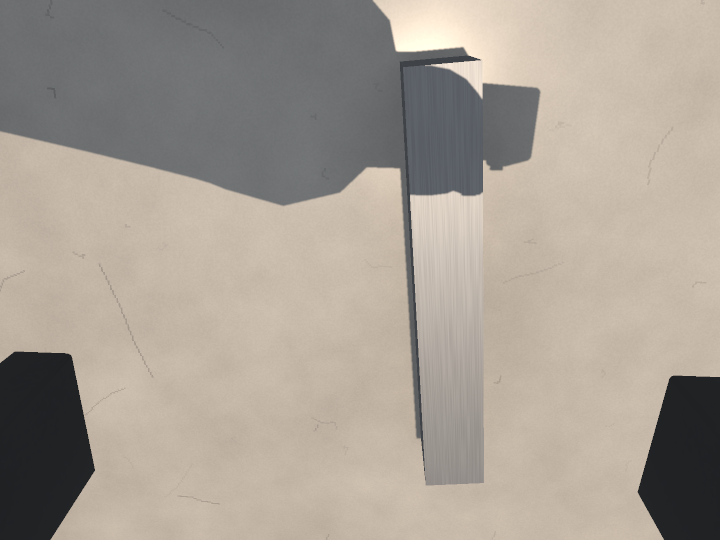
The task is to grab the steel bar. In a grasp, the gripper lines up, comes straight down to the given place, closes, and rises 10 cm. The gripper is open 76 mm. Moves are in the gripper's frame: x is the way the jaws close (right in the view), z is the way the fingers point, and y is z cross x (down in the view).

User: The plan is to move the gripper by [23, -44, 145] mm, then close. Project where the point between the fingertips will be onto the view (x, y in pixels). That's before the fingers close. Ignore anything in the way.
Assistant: [446, 44]

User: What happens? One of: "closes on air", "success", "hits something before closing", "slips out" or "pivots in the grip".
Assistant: pivots in the grip

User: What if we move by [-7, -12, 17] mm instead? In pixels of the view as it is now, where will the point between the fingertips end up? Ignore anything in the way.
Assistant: [322, 289]

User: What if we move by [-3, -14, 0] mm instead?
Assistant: [342, 334]

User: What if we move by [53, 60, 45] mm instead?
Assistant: [579, 516]

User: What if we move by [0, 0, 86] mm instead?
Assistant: [372, 223]
